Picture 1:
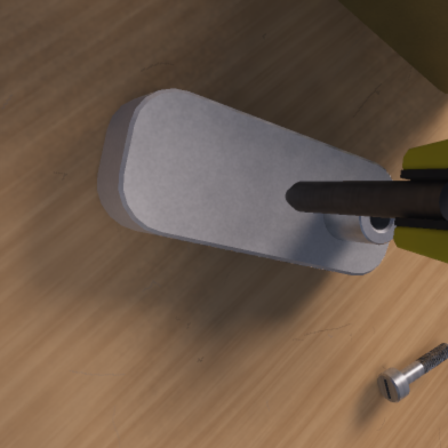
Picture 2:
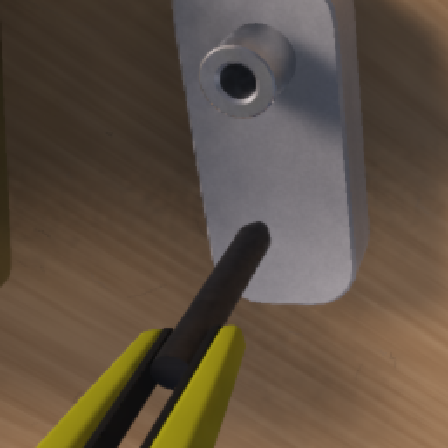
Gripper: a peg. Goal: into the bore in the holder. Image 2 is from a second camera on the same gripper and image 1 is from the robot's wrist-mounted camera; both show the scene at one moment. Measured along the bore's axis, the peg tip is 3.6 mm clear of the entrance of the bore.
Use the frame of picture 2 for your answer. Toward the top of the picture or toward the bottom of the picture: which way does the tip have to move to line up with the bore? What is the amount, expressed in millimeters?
30 mm up
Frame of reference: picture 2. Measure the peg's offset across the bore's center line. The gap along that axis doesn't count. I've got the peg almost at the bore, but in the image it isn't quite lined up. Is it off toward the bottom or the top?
bottom
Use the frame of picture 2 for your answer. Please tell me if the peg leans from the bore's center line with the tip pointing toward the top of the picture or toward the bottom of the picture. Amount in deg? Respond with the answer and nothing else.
0 degrees
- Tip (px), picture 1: [292, 196]
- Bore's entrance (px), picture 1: [382, 217]
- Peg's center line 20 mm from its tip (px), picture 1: [346, 197]
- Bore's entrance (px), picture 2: [236, 82]
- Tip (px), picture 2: [259, 229]
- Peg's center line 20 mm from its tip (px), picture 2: [229, 279]
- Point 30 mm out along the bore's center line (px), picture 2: [179, 142]
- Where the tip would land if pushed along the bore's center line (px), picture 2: [264, 221]
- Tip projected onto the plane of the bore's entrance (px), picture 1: [284, 196]
